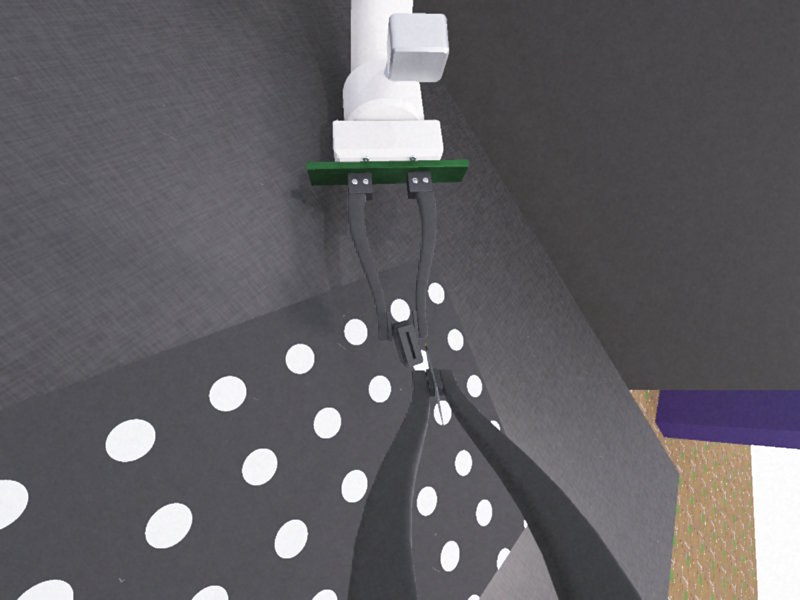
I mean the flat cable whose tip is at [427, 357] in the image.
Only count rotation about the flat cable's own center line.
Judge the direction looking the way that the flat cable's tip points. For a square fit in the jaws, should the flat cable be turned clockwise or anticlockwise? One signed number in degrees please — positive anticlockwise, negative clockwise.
-8

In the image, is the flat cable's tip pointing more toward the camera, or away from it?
Away

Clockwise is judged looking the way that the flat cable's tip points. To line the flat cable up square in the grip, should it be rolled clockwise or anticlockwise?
Clockwise
